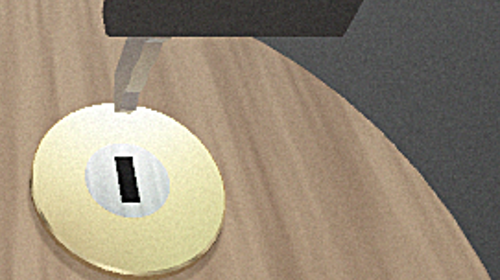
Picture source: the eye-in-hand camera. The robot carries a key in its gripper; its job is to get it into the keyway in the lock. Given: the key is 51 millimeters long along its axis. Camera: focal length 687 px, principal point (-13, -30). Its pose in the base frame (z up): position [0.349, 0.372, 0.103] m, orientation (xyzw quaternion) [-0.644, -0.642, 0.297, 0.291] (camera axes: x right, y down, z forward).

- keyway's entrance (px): (127, 178)
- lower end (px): (121, 106)
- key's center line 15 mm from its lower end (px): (144, 46)
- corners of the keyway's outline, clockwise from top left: (114, 156), (132, 156), (140, 202), (121, 202)
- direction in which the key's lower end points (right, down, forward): [-0.05, 0.66, 0.75]
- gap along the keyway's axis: 18.6 mm
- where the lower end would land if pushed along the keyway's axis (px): (108, 178)
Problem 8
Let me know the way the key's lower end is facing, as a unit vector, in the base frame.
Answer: [-0.14, -0.06, -0.99]
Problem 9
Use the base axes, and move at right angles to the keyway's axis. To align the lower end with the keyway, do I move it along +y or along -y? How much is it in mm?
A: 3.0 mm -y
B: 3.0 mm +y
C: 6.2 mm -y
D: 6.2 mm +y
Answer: B
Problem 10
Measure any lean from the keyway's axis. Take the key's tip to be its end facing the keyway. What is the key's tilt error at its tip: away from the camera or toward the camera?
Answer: The tip is off by 6° away from the camera.
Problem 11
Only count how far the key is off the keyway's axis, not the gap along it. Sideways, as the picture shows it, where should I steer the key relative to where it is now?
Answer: Further right
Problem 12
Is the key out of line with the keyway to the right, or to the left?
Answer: left
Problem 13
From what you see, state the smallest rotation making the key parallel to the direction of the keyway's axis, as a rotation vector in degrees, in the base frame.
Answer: [3, -8, 0]
